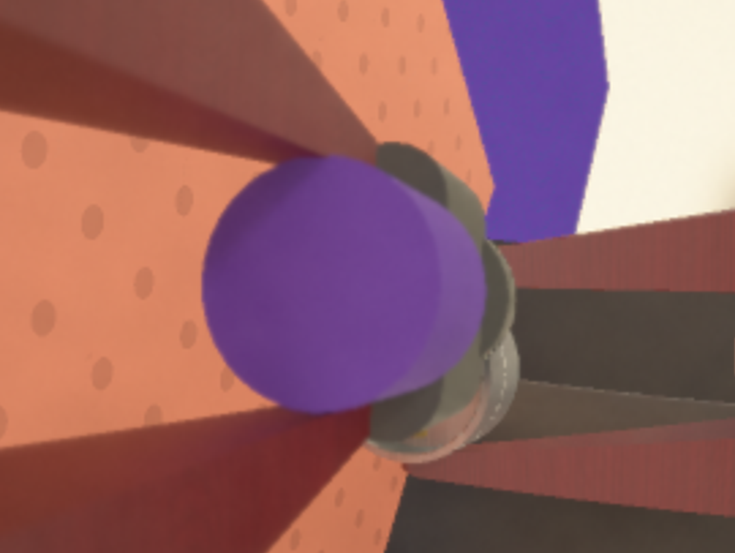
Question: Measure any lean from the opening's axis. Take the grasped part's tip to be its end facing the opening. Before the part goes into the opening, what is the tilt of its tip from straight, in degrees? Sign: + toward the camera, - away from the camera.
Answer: -7°
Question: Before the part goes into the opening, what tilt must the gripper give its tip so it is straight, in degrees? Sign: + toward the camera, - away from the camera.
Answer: +7°
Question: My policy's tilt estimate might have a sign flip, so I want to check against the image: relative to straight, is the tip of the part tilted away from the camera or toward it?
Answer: The tip is tilted away from the camera.
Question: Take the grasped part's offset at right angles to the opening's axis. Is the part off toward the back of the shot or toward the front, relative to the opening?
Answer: Toward the front
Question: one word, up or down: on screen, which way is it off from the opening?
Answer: up
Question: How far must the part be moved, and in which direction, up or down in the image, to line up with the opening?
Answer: 15 mm down
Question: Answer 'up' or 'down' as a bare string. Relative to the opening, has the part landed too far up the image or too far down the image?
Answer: up
